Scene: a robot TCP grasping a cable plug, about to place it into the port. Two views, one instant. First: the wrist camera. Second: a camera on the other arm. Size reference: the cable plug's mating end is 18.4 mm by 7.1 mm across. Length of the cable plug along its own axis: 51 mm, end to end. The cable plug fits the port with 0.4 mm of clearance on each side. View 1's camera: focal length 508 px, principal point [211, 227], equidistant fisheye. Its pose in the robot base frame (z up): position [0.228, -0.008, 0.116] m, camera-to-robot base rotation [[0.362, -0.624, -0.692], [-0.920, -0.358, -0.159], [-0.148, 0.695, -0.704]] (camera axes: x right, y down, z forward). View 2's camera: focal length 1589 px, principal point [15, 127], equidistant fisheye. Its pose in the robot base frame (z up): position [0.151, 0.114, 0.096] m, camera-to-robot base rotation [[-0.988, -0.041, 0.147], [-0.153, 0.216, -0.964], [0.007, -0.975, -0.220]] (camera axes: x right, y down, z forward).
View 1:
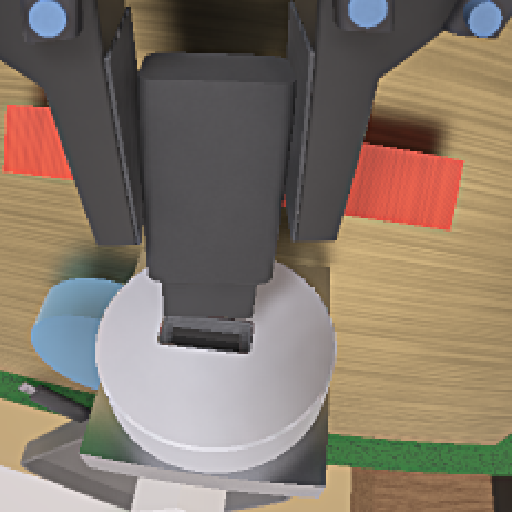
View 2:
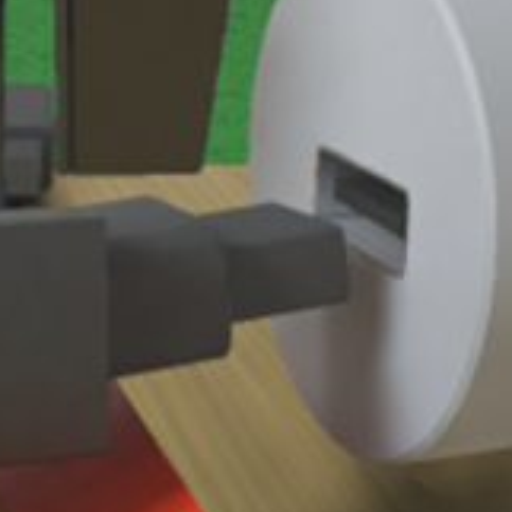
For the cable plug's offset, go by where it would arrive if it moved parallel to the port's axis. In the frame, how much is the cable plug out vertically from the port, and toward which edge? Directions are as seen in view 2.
3.4 mm, toward the bottom edge

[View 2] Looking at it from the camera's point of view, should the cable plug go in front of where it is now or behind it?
front

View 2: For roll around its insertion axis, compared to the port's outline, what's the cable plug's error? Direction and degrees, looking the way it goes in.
Counterclockwise 8°

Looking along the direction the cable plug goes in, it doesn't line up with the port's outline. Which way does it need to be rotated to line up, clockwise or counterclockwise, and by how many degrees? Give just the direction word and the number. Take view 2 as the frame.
clockwise 8

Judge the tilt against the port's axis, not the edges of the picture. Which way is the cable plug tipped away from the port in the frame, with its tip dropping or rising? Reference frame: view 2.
rising

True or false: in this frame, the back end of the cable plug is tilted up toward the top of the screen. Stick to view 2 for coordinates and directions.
False

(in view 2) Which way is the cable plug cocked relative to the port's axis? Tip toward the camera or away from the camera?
toward

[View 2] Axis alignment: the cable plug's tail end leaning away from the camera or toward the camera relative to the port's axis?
away

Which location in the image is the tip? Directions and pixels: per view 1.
[208, 305]

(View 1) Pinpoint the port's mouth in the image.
[205, 332]

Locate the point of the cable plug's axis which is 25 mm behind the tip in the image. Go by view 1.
[211, 208]

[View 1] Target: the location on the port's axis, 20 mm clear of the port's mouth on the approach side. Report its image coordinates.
[201, 271]

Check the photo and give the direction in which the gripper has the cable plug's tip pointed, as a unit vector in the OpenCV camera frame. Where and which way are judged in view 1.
[-0.03, 0.78, 0.62]

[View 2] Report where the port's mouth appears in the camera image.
[359, 208]

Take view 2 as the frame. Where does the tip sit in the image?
[310, 248]

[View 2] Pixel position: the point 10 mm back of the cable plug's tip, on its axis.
[210, 267]

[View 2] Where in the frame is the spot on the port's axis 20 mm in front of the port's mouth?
[160, 222]

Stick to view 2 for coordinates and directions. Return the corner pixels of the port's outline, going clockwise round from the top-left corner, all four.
[318, 145], [409, 194], [403, 277], [314, 220]

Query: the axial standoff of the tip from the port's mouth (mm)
4.8

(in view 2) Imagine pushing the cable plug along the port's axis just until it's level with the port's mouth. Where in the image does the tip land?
[356, 244]

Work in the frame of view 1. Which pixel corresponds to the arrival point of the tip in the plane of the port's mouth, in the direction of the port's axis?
[209, 318]
